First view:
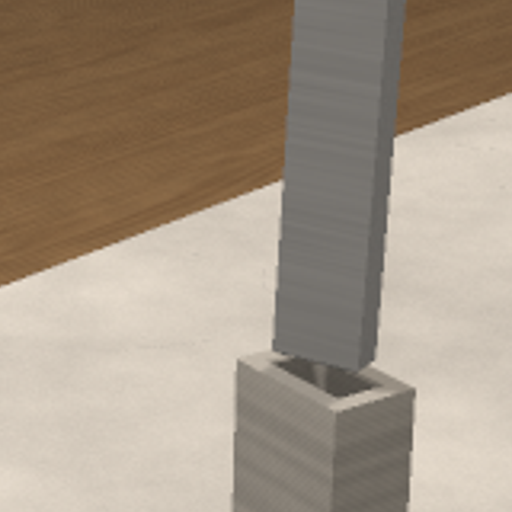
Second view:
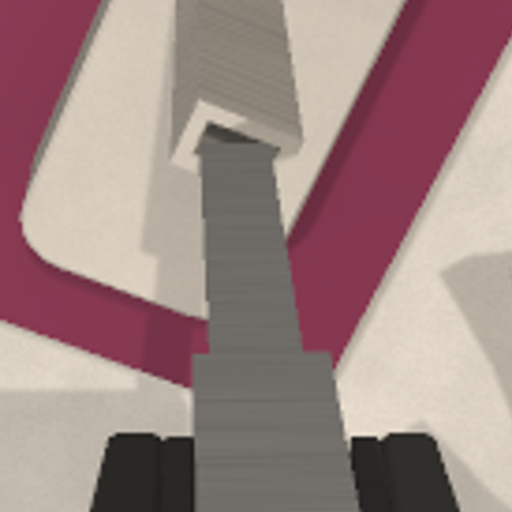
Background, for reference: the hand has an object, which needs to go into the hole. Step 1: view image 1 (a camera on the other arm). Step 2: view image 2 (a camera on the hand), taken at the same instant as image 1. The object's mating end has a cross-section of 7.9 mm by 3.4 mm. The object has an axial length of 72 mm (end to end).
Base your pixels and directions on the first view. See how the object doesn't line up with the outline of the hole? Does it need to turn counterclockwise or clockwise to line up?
clockwise

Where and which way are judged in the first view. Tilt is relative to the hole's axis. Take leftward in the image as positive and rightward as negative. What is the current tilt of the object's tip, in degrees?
1.6°
